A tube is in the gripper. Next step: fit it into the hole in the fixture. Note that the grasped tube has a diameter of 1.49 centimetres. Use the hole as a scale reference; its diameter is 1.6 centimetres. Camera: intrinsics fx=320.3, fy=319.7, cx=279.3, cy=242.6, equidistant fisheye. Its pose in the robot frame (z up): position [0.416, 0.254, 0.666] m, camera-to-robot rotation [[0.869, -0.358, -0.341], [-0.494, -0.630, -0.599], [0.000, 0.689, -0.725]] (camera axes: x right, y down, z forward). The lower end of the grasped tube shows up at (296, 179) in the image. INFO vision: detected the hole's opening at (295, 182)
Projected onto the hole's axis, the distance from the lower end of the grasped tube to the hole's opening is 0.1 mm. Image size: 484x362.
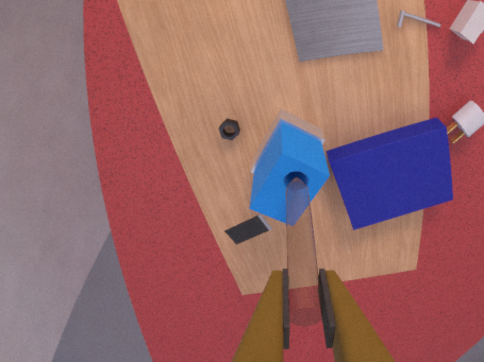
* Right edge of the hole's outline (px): (307, 181)
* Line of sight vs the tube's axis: 32.3°
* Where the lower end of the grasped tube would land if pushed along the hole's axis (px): (296, 179)
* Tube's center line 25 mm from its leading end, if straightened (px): (297, 201)
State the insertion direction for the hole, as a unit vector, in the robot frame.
[0.00, 0.00, -1.00]
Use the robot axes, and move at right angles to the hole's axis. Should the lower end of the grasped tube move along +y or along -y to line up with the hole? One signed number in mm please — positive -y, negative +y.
1.7
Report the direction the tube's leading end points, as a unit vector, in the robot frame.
[0.00, 0.00, -1.00]
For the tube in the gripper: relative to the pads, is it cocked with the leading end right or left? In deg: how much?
0.0°
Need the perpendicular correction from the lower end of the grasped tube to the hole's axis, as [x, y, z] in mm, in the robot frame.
[-1.1, -1.7, 0.0]
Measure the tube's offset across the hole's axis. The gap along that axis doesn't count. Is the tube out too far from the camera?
No
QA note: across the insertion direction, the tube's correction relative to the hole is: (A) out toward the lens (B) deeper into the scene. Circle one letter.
B
